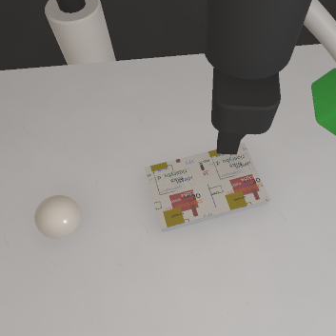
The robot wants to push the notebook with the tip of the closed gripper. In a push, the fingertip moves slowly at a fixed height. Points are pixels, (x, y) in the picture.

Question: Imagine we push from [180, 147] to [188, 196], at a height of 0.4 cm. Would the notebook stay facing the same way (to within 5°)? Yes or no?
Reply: No
